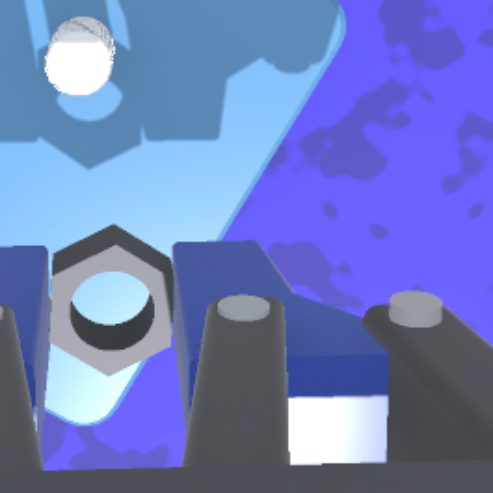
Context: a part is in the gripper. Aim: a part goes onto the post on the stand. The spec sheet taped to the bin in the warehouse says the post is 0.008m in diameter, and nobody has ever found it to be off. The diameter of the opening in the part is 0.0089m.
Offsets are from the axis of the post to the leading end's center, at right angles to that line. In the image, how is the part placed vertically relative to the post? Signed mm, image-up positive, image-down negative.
-23 mm
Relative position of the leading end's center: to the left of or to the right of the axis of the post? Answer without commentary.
right
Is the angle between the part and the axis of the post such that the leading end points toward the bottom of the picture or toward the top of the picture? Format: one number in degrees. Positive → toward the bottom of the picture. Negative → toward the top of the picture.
-3.3
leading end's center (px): (109, 286)
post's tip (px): (78, 63)
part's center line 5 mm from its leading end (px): (111, 304)
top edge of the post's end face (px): (78, 31)
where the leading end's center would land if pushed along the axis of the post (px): (111, 254)
